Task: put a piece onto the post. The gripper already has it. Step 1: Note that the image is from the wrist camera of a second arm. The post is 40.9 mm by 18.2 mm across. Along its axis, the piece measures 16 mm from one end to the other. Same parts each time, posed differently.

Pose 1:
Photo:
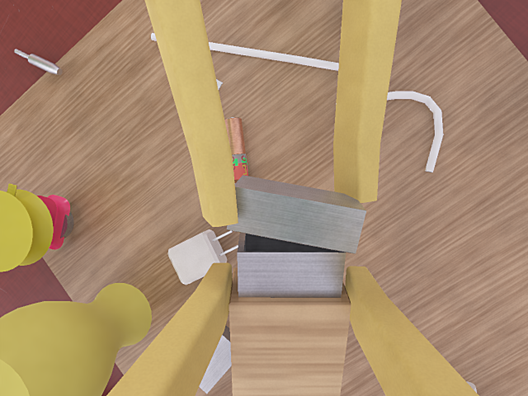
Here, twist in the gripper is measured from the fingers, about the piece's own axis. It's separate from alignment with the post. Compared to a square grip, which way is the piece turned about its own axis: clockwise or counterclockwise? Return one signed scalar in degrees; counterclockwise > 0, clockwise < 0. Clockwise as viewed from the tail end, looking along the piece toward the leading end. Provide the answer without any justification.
-26

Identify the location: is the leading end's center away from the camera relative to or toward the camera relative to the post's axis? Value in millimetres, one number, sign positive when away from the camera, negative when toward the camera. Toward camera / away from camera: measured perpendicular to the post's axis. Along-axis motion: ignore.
-3.1

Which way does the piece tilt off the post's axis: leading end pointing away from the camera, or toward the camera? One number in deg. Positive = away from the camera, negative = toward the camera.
-9

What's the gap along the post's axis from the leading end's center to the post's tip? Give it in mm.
5.8 mm

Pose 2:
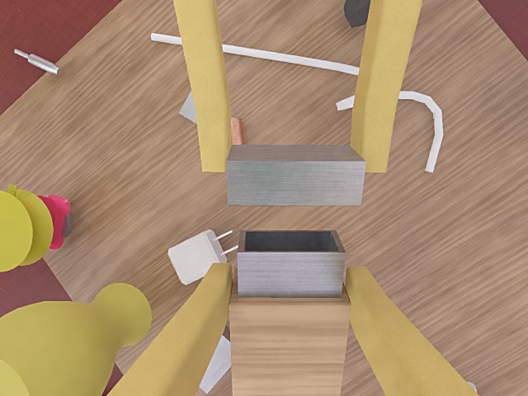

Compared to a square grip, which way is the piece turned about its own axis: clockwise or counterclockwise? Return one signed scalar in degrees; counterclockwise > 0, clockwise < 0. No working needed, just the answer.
0

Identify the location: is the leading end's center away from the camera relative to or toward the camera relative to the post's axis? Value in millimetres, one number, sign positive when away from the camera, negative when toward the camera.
0.0

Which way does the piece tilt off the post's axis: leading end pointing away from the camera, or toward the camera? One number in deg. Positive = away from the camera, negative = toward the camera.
0

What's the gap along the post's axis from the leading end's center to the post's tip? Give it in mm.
20.1 mm

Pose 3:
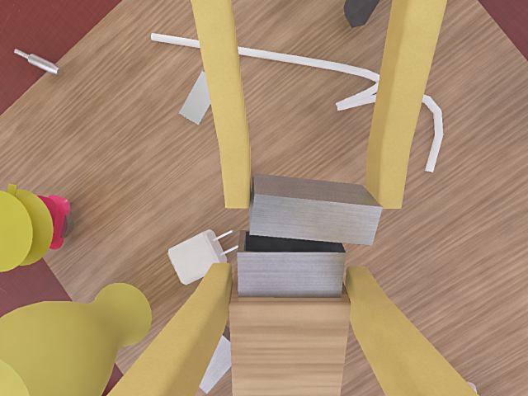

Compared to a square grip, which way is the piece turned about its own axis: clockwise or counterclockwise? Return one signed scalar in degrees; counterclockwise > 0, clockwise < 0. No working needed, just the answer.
2

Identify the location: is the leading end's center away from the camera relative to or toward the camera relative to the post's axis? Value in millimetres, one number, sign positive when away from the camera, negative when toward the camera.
2.7

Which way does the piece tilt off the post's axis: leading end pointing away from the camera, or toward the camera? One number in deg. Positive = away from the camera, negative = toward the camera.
-1

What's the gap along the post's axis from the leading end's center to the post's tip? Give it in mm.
5.4 mm
